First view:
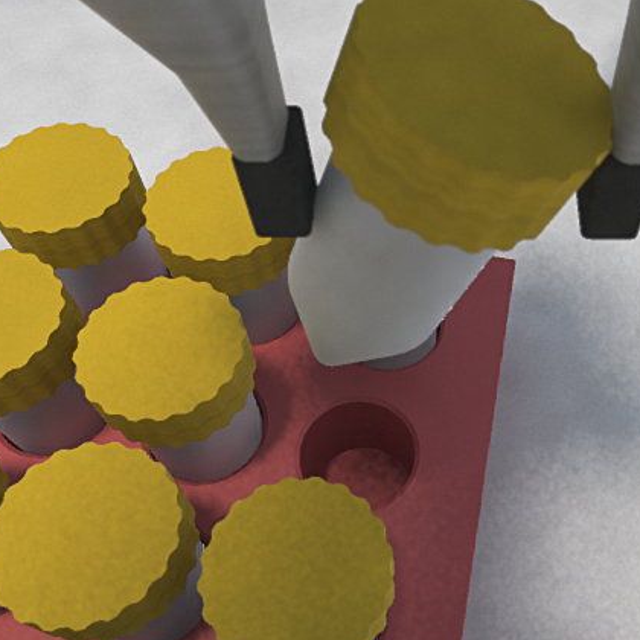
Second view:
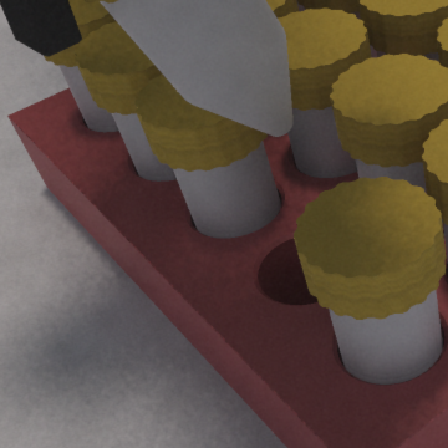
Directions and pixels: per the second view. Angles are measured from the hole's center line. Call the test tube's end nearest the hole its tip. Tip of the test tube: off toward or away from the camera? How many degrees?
Away, 11°
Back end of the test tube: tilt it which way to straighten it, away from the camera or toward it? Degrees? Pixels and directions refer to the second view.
Away from the camera, 11°
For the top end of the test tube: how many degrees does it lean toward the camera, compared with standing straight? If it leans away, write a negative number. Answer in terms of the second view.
+11°
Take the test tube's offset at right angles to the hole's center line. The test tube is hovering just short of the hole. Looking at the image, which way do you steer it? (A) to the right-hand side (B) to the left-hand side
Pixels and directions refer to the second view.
B
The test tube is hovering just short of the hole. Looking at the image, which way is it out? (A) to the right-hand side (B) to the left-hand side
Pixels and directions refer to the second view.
A
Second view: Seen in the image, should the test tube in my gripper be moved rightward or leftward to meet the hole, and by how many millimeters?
Leftward, 3.1 mm
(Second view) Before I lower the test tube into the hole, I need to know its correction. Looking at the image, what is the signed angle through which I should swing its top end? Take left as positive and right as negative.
-16°
